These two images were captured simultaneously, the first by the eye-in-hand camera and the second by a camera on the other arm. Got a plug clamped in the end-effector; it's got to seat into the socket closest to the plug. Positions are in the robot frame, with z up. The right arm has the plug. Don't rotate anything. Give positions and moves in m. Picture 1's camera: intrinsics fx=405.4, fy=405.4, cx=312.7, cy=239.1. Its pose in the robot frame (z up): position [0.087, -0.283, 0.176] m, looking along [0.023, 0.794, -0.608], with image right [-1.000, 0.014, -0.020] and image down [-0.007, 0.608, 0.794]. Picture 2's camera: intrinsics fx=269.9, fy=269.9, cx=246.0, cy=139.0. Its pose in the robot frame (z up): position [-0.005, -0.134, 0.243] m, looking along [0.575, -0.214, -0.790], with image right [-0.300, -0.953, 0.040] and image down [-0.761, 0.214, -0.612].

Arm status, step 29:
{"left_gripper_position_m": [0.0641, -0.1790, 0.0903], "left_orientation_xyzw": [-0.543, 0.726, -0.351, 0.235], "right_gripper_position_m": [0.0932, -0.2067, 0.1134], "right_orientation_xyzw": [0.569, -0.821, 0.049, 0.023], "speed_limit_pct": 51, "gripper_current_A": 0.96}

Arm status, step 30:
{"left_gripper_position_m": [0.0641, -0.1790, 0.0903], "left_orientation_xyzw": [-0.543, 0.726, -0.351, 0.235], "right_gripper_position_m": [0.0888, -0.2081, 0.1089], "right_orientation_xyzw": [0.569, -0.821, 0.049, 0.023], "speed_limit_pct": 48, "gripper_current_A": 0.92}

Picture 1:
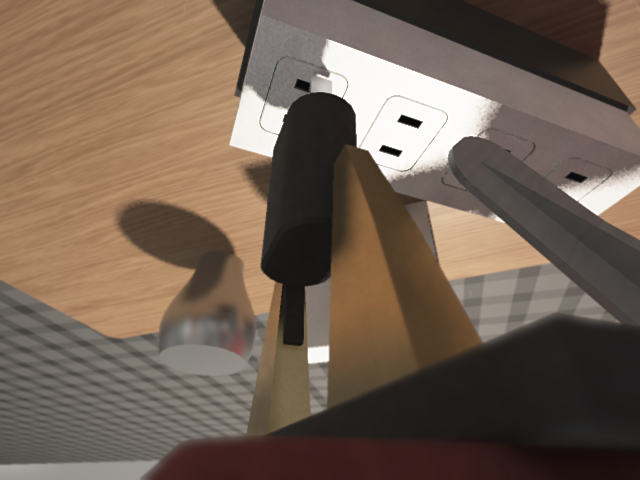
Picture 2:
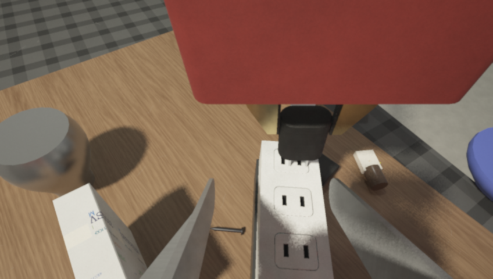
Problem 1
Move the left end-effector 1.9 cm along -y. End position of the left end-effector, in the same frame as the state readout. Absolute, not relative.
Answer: [0.0641, -0.1980, 0.0903]
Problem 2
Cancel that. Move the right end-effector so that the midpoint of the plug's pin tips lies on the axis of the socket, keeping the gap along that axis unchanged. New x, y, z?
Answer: [0.0926, -0.2045, 0.1089]
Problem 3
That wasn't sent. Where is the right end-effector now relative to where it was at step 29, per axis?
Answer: [-0.0044, -0.0014, -0.0045]
